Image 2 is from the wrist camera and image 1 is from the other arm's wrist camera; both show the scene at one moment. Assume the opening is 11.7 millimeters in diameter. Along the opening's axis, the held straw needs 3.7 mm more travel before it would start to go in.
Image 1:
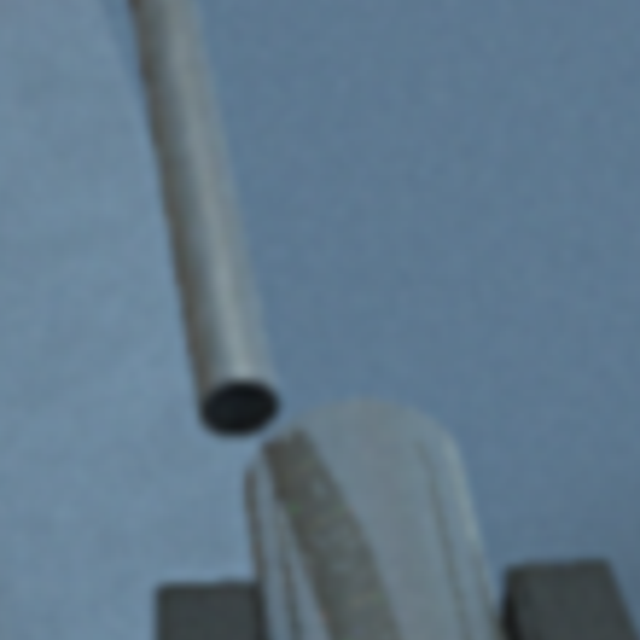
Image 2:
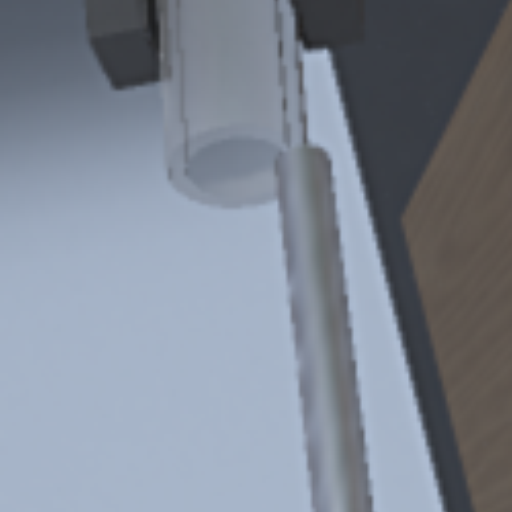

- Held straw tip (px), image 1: (239, 409)
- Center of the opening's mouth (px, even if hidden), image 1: (352, 485)
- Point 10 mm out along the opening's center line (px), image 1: (336, 398)
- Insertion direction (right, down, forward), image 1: [0.10, 0.65, -0.75]
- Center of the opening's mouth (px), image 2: (238, 168)
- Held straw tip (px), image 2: (302, 162)
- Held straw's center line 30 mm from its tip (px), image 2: (331, 415)
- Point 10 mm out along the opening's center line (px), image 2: (243, 250)
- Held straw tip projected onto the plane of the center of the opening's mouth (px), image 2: (300, 131)
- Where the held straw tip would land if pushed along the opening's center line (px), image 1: (243, 442)

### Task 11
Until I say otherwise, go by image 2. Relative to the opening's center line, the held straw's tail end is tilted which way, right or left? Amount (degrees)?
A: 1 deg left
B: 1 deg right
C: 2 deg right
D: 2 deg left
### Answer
C

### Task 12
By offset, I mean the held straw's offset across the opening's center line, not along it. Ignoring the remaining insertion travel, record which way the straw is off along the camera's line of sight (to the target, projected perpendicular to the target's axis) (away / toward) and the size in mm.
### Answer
Toward, 6 mm

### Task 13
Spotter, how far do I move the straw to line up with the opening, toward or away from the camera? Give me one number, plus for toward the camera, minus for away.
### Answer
-6 mm

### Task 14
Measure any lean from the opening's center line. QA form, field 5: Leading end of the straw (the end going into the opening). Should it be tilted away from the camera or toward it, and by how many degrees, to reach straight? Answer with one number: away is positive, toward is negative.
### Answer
-3°

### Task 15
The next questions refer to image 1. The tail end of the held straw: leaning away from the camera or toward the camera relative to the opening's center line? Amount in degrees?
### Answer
Toward, 3 deg

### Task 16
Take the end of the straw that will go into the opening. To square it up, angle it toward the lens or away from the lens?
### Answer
Toward the lens
